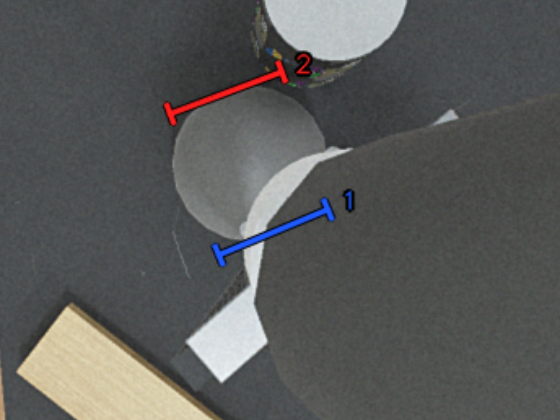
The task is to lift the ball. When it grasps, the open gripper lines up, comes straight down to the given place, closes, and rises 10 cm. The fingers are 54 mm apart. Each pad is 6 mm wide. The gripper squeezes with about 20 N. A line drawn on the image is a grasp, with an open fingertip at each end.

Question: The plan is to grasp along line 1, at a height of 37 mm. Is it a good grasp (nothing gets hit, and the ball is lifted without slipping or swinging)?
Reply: No.
